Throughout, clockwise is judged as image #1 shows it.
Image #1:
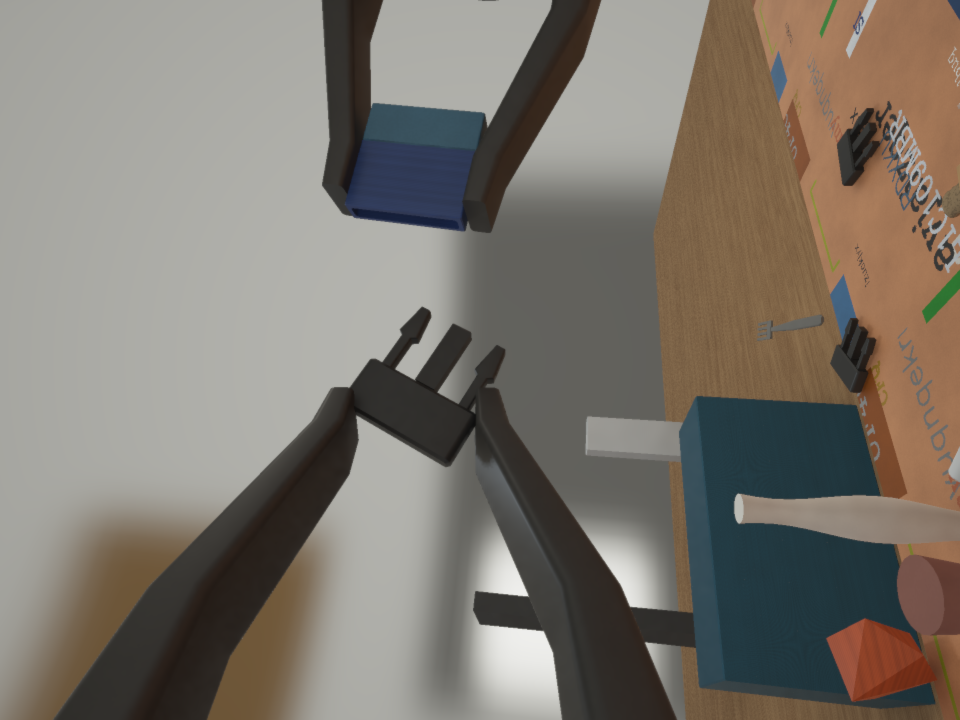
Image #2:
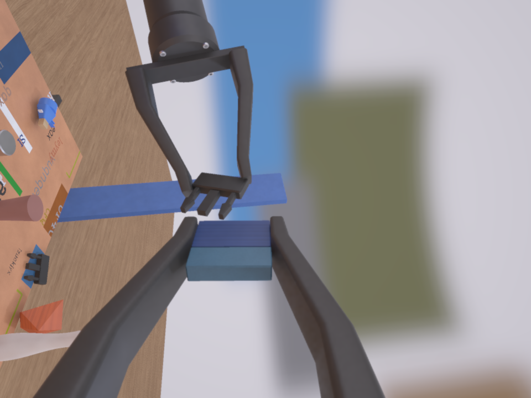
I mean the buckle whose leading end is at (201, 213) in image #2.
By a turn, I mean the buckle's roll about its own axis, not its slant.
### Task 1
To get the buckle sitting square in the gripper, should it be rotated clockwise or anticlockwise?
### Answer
clockwise
